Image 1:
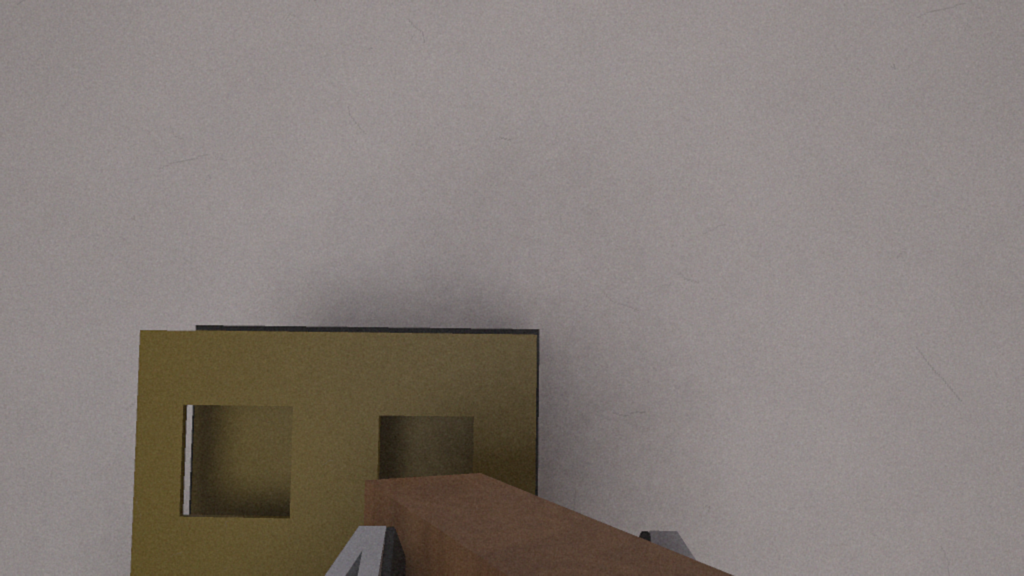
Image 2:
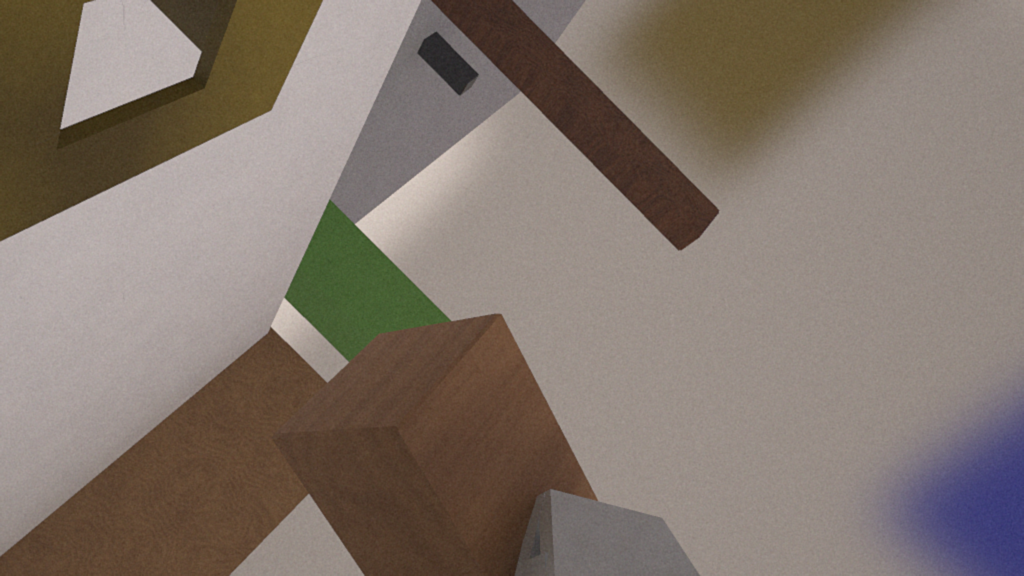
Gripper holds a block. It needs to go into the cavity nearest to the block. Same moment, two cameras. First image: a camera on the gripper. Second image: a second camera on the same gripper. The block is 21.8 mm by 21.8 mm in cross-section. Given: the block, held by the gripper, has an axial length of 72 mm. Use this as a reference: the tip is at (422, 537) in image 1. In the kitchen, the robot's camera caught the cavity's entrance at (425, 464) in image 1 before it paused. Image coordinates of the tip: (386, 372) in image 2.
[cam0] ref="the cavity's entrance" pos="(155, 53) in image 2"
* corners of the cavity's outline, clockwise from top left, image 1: (378, 415), (473, 416), (472, 513), (376, 511)
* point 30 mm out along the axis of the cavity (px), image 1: (407, 489)
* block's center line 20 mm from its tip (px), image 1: (462, 566)
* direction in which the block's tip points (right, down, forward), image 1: [-0.41, 0.07, 0.91]
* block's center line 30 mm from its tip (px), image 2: (495, 557)
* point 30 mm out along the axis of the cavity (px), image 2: (336, 234)
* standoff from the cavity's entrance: 4.6 cm
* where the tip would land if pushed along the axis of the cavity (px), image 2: (109, 97)
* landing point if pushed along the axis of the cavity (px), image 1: (446, 487)

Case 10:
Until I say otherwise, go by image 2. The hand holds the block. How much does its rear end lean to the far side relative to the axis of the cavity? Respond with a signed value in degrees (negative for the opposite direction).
21

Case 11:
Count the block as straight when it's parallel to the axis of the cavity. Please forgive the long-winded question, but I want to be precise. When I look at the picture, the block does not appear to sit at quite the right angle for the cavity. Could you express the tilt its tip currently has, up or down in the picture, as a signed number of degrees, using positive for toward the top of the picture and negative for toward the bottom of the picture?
+14°

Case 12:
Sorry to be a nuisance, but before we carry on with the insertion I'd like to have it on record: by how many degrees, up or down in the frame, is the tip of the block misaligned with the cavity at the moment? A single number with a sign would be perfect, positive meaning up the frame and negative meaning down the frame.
+14°

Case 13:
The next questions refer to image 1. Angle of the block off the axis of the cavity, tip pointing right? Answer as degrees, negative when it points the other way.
-25

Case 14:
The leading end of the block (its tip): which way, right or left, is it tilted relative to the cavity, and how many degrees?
Left, 25°

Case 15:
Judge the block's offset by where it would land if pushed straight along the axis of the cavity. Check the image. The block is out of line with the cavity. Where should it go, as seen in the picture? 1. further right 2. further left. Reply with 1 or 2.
2

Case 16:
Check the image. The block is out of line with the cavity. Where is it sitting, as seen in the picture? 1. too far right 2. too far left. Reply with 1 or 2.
1
